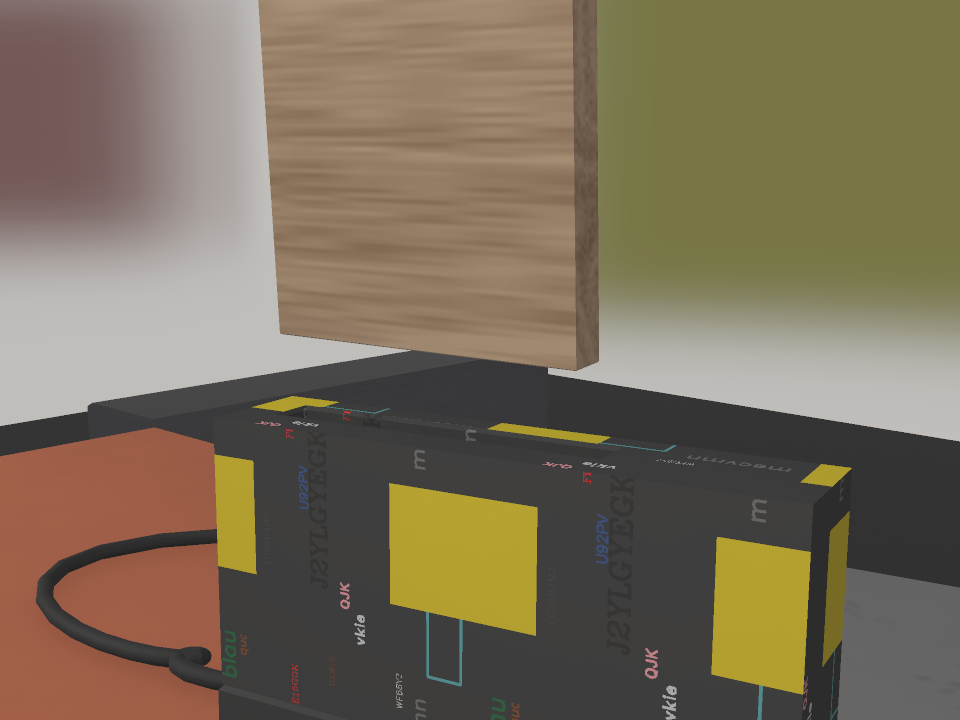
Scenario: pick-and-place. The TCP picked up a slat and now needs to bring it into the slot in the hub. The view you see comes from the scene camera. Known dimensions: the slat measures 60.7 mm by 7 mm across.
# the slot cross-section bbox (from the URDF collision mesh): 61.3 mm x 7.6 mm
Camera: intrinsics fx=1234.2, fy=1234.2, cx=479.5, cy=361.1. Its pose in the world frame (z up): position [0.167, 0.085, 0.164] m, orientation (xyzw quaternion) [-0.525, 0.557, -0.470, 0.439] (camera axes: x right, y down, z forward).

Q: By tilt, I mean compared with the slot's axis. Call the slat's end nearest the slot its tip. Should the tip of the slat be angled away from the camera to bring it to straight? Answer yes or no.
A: no
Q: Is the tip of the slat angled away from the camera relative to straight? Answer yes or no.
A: yes
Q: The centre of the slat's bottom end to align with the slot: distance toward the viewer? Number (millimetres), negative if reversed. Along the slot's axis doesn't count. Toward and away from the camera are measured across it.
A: +1.1
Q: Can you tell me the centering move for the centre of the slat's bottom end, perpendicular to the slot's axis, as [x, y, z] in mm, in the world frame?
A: [-1.1, -1.8, 0.0]
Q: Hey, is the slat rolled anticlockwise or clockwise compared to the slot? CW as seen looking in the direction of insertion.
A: Clockwise
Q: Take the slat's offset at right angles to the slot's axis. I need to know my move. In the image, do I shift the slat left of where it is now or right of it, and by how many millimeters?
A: Right of it, 1.8 mm
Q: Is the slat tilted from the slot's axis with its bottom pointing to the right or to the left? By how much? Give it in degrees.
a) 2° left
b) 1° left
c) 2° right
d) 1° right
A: c
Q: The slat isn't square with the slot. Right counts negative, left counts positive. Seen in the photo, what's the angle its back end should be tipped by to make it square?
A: -2°
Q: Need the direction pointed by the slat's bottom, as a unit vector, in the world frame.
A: [0.05, -0.04, -1.00]
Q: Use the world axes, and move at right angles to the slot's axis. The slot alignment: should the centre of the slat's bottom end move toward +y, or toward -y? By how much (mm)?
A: 1.8 mm -y
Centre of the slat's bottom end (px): [428, 347]
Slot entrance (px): [439, 429]
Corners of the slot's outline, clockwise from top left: [280, 413], [306, 406], [617, 447], [598, 457]
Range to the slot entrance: 20.7 cm
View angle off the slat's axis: 78°
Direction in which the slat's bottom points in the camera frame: [0.03, 0.97, 0.22]
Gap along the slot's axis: 13.8 mm
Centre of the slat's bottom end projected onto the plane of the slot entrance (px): [428, 428]
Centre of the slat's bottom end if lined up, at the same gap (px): [439, 348]
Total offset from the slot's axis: 2.1 mm
